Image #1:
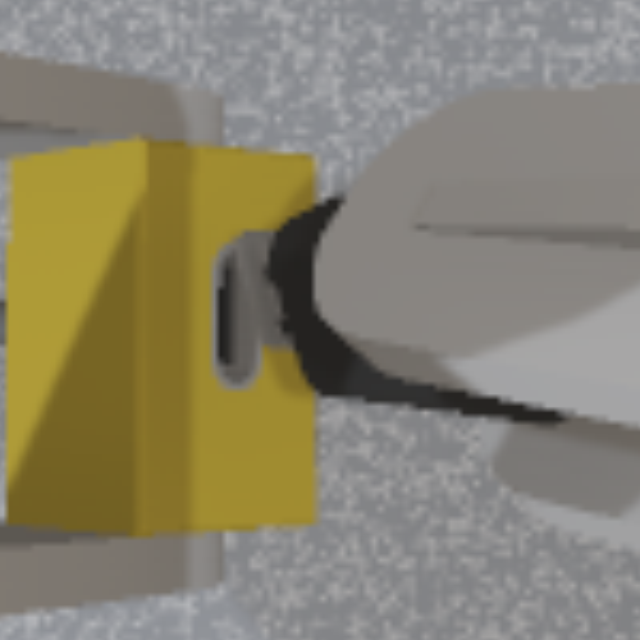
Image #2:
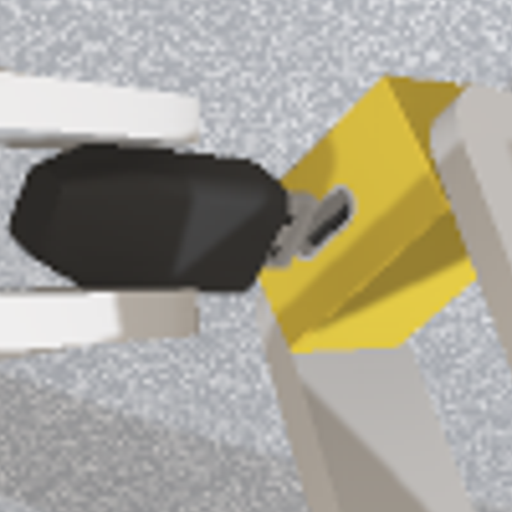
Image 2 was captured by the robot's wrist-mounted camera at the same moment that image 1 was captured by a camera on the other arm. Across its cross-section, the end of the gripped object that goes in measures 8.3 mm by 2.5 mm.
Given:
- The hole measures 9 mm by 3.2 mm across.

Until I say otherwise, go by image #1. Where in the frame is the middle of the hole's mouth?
[236, 315]
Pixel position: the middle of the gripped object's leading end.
[258, 289]
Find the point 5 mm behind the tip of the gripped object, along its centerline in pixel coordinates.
[307, 293]
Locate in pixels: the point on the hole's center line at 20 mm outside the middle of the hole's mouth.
[447, 308]
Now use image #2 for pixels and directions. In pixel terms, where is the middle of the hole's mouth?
[323, 223]
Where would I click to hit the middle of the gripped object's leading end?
[297, 231]
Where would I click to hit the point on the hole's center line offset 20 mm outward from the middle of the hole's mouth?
[163, 220]
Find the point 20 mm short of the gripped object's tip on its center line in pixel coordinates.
[145, 218]
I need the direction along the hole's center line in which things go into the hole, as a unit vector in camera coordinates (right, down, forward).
[0.61, 0.00, 0.79]
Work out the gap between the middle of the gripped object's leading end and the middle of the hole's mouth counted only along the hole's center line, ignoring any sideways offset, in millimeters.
2
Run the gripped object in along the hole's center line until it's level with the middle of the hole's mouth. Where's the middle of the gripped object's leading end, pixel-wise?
[312, 231]
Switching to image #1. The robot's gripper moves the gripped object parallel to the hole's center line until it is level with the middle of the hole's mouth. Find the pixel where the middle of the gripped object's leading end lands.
[238, 290]
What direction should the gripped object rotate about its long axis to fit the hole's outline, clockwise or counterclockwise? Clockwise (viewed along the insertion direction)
clockwise
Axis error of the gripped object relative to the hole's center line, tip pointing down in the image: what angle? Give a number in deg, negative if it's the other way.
-5
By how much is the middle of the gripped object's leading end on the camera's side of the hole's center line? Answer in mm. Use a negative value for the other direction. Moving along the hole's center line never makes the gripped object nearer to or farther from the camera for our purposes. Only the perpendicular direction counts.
0
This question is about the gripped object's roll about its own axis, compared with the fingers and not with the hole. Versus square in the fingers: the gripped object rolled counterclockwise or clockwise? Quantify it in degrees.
31 deg clockwise
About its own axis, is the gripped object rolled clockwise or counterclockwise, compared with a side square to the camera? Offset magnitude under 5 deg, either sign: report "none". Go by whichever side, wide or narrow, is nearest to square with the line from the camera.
counterclockwise
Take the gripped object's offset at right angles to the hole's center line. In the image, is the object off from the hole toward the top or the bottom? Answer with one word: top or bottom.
top
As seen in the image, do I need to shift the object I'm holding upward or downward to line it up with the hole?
downward
